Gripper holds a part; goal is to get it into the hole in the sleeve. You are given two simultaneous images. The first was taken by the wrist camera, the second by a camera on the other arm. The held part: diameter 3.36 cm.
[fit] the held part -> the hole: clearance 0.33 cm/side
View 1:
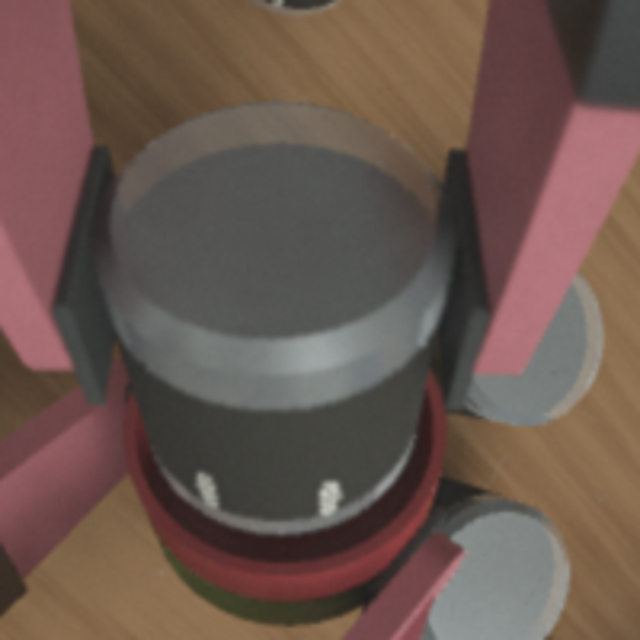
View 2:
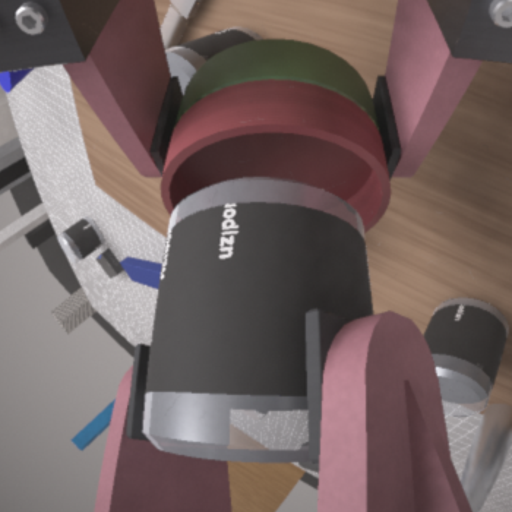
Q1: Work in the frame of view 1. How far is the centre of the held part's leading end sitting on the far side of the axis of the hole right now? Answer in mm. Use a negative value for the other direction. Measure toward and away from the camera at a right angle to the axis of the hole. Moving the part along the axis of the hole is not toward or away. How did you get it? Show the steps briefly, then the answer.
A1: View 1: leading end at (281, 415), hole at (284, 421)
View 2: leading end at (266, 227), hole at (275, 206)
Let g be the gap along the axis, d the offset away from view 1's camera, and s the offset to the right in view 1
s ≈ -0.3 mm
In view 1 it looks 0.7 mm out along the axis: 0.49 g + 0.87 d = 0.7
In view 2 it looks 3.7 mm out along the axis: 0.84 g + 0.38 d + 0.39 s = 3.7
Solving: g = 5.6 mm, d = -2.4 mm
Final answer: -2.4
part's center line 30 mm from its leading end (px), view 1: (275, 261)
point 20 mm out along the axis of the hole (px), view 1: (280, 334)
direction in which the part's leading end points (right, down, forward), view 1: [-0.05, 0.56, 0.83]
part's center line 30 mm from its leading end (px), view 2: (263, 402)
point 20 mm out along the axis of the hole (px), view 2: (274, 308)
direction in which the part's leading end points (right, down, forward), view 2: [-0.02, -0.78, 0.63]
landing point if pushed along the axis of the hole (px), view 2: (267, 200)
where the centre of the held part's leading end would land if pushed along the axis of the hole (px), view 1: (282, 437)
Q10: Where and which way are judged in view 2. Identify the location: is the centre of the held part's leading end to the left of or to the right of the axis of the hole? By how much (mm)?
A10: left, 1.5 mm
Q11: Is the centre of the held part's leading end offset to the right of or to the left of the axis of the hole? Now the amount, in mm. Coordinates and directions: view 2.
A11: left, 1.5 mm
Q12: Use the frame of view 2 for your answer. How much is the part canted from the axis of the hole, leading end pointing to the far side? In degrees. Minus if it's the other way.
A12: 0
